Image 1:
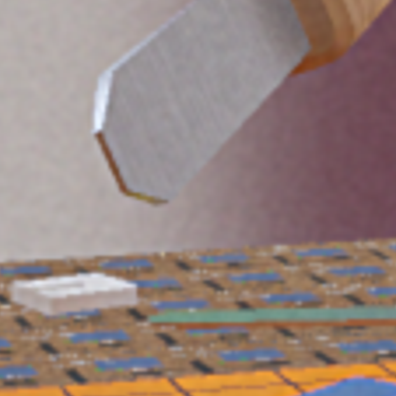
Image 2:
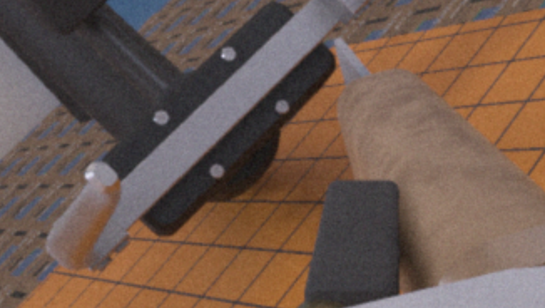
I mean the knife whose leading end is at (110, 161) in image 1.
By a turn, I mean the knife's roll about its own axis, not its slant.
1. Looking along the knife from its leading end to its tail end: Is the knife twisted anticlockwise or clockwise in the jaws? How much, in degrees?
14° clockwise
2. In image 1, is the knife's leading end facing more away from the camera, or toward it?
Toward
